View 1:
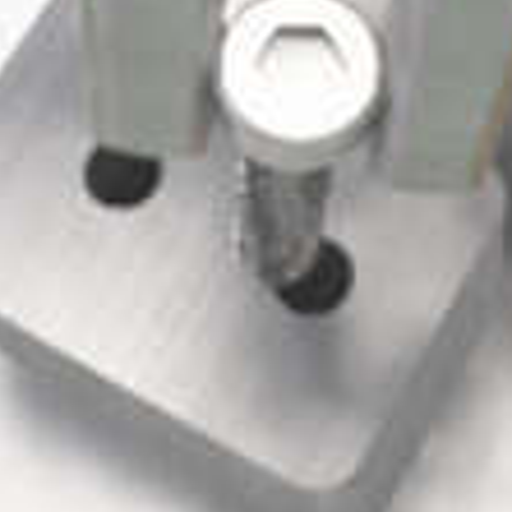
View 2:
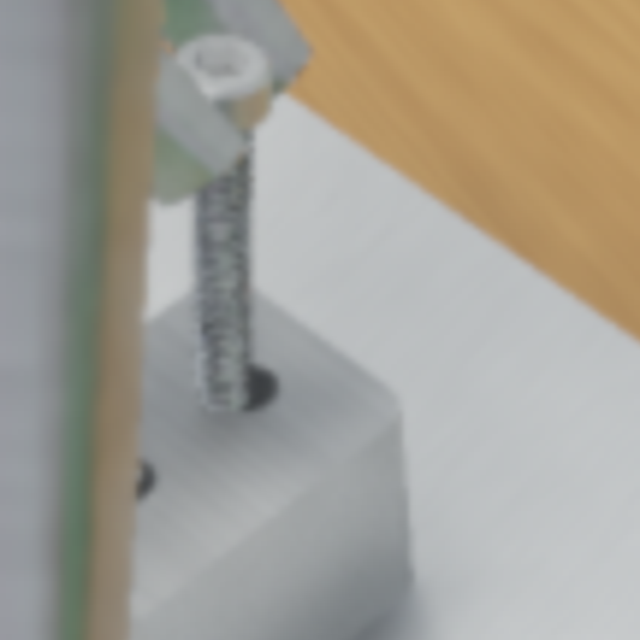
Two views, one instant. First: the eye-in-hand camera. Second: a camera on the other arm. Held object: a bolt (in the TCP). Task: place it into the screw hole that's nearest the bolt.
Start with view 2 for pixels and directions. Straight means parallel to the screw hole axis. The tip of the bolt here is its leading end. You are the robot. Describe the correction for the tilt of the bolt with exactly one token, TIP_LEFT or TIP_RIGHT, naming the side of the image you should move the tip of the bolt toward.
TIP_RIGHT
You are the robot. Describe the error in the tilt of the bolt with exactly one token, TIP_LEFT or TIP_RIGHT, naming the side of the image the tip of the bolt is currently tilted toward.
TIP_LEFT
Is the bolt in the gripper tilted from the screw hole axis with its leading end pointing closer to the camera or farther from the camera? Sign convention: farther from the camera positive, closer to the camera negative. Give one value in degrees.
-6
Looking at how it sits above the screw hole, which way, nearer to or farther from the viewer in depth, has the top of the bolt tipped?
Away from the viewer
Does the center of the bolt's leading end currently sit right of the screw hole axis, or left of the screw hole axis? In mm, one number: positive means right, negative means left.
-3
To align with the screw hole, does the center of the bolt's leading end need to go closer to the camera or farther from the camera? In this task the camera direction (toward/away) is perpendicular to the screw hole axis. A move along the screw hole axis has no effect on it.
Farther
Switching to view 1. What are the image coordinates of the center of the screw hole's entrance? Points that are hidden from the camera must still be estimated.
[313, 275]
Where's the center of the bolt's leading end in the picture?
[276, 248]
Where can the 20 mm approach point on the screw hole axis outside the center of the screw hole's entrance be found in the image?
[288, 191]
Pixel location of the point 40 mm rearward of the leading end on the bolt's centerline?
[298, 74]
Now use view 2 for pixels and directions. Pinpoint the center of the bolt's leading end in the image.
[223, 394]
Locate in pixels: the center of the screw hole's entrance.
[249, 387]
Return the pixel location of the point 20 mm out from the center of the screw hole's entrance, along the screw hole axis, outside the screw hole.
[231, 253]
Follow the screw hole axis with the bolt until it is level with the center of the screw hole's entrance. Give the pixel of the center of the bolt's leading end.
[225, 403]
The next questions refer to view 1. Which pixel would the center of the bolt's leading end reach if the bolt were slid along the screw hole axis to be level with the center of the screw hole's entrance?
[278, 253]
